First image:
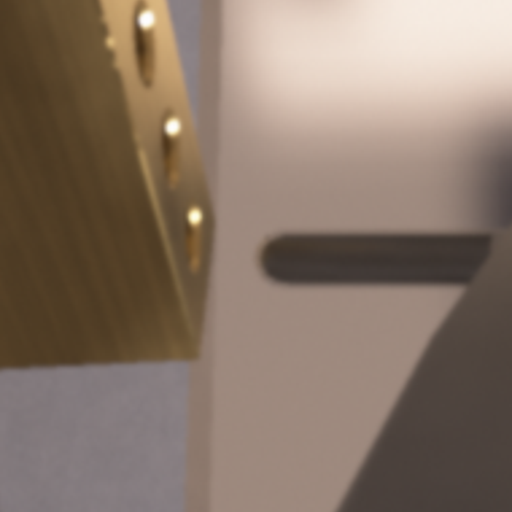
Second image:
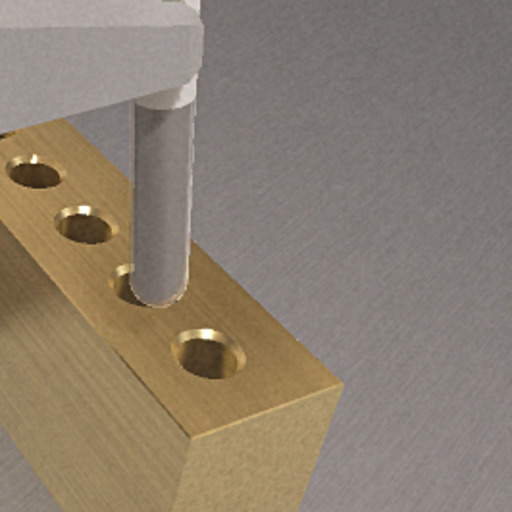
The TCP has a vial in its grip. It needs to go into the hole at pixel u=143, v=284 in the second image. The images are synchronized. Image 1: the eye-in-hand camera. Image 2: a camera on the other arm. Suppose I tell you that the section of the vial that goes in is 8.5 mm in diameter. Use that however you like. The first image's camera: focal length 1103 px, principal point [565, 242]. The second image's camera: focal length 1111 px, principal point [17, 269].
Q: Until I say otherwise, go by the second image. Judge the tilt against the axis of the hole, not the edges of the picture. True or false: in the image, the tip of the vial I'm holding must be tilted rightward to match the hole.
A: False
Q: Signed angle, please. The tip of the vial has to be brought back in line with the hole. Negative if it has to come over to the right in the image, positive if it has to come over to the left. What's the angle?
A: 8°
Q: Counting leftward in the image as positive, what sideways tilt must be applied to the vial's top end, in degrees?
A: -8°
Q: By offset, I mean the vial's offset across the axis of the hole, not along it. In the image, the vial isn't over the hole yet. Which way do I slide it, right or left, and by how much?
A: Left, 3 mm
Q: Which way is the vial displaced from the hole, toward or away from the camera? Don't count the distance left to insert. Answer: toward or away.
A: toward
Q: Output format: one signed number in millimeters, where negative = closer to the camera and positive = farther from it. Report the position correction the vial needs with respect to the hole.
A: 16
